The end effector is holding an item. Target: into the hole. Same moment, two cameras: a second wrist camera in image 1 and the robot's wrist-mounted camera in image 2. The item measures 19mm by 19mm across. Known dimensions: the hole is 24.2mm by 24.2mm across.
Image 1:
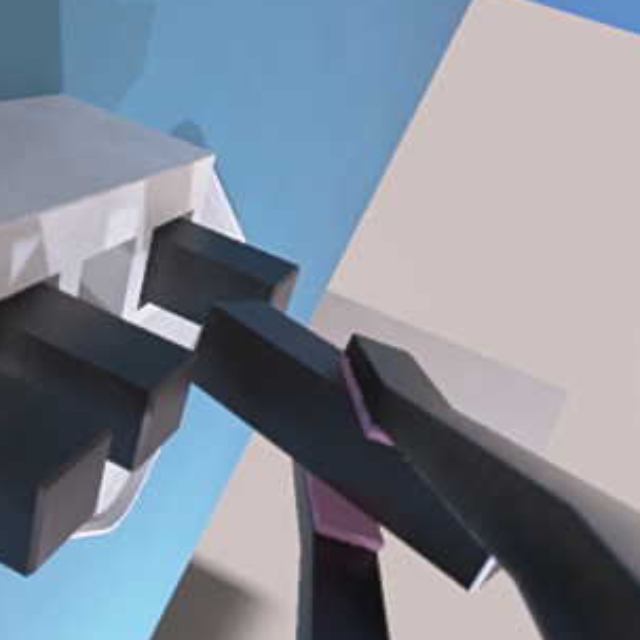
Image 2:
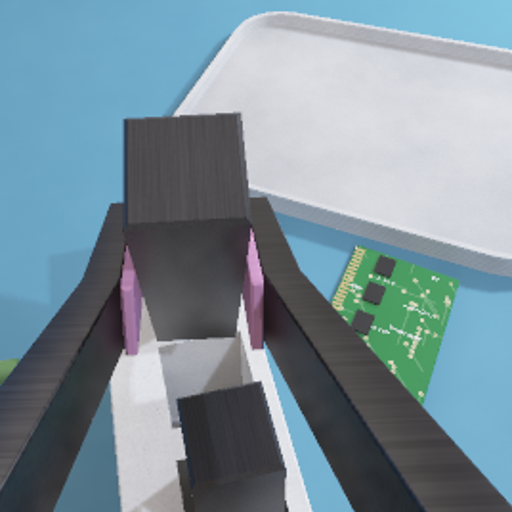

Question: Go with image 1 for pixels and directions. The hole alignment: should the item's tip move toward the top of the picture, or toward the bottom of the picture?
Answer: Down
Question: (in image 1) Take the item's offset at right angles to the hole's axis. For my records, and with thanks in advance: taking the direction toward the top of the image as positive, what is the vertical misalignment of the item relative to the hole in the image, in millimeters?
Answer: +2.4 mm
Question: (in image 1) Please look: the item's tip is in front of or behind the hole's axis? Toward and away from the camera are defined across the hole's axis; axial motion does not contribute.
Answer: Behind
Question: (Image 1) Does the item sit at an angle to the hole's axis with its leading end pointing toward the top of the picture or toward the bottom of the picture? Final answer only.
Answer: Up
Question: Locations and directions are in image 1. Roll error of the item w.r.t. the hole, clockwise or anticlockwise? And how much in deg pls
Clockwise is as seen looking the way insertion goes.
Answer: Clockwise, 9°
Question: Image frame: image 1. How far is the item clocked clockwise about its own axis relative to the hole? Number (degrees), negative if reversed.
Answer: 9
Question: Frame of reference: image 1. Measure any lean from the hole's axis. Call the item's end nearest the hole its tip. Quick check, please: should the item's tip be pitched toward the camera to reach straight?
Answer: Yes
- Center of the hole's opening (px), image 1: (103,294)
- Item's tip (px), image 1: (222,336)
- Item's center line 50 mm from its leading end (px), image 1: (394,455)
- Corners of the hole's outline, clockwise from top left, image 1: (82,261), (137,235), (120,321), (68,355)
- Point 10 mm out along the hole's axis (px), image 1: (139,310)
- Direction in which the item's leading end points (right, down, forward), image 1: [-0.69, -0.53, 0.49]
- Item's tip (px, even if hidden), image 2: (194,300)
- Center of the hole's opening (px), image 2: (207,377)
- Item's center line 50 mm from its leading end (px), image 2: (189,230)
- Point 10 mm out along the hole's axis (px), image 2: (205,357)
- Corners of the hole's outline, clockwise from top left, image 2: (157,347), (240,330), (261,409), (171,429)
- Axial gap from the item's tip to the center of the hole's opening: 3.05 cm
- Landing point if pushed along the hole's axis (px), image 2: (202,366)
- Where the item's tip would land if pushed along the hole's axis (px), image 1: (111,286)
